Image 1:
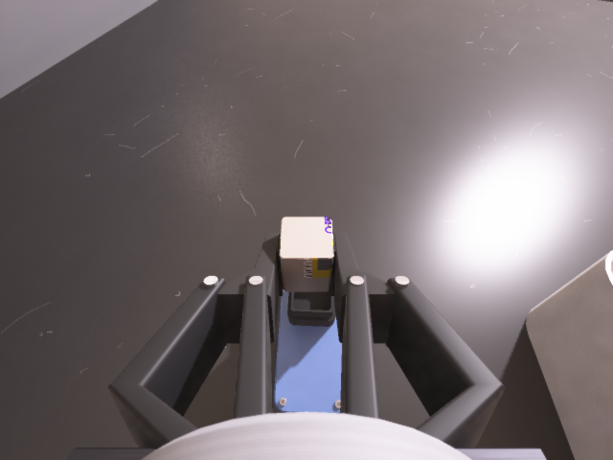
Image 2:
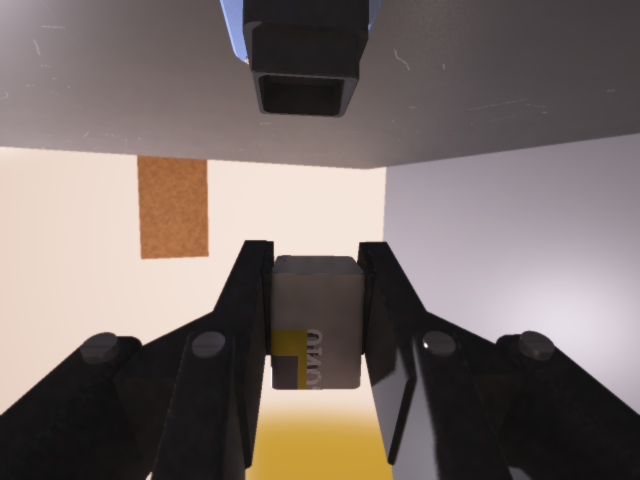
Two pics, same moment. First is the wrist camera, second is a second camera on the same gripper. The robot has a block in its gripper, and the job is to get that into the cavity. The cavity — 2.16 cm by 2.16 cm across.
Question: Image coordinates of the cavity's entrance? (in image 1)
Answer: (312, 291)
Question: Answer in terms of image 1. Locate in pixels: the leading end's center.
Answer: (306, 271)
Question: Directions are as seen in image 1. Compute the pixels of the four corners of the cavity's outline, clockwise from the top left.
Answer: (294, 272), (331, 273), (331, 310), (292, 309)
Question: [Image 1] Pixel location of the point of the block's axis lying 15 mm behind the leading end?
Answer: (306, 253)
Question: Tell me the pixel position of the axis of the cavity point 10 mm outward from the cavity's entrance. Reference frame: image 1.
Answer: (312, 285)
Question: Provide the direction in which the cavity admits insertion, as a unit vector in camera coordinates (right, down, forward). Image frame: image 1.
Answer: [0.00, 0.48, 0.88]
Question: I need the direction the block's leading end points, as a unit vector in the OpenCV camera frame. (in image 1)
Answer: [0.00, 0.62, 0.79]
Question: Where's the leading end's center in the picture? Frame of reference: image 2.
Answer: (316, 263)
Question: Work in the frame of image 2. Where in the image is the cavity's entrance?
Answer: (303, 98)
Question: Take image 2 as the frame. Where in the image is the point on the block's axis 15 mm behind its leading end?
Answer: (315, 322)
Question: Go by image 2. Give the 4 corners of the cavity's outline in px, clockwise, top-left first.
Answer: (257, 74), (353, 80), (339, 116), (263, 112)
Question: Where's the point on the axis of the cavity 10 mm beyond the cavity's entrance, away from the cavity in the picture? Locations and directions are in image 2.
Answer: (303, 137)
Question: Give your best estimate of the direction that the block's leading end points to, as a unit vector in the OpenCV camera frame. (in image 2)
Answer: [0.02, -0.99, -0.14]
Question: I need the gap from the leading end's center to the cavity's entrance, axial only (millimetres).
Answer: 41.9
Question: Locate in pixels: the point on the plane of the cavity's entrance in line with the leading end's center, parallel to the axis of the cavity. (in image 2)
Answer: (318, 90)
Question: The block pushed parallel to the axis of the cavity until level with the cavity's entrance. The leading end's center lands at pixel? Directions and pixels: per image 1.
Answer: (306, 298)
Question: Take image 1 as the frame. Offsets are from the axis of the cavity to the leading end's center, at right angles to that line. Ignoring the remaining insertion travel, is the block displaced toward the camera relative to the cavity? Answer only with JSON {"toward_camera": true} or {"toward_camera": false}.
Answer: {"toward_camera": true}
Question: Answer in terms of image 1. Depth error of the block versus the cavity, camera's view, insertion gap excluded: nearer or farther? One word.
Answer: nearer
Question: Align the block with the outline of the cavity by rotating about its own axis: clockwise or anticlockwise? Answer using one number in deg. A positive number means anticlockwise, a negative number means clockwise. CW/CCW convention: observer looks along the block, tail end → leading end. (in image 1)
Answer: -2
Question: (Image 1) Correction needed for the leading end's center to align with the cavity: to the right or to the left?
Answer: right
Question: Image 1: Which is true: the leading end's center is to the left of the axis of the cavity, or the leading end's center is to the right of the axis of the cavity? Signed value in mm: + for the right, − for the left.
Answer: -3.4
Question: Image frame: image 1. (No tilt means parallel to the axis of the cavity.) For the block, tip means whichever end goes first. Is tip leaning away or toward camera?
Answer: toward
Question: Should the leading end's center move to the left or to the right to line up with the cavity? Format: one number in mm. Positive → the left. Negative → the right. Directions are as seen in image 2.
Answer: 3.7
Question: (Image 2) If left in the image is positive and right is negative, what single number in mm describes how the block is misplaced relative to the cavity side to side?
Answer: -3.7 mm
